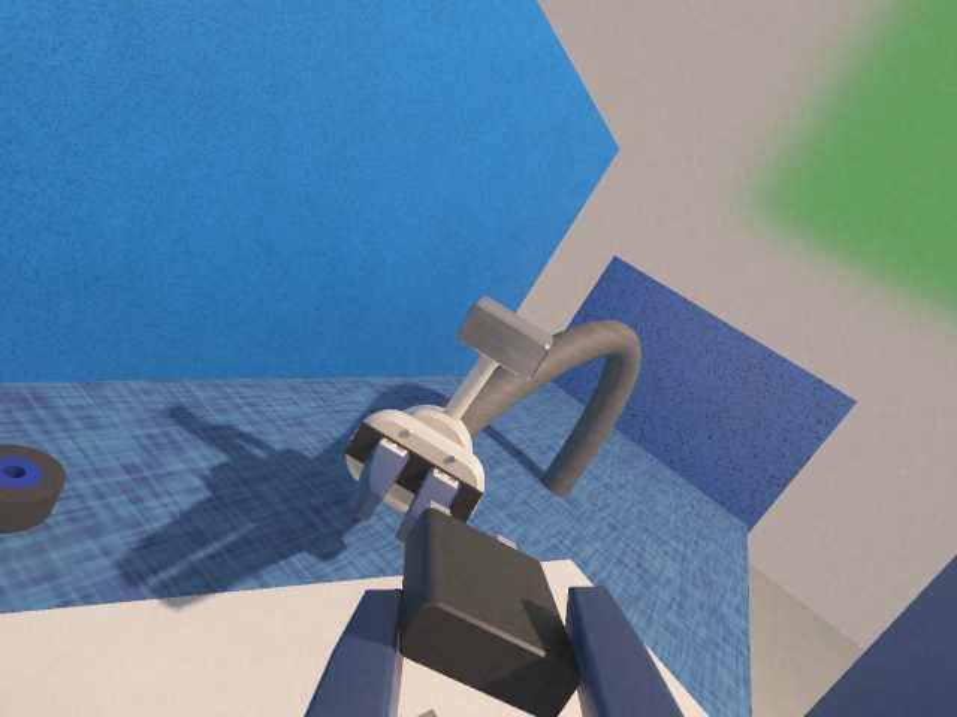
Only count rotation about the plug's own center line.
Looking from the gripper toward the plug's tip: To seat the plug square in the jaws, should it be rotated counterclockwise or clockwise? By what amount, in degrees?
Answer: Counterclockwise, 30.7 deg
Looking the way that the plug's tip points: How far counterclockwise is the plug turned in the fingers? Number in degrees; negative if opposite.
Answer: -30.7
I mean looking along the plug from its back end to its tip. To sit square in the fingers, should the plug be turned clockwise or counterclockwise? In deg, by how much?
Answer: Counterclockwise, 30.7 deg
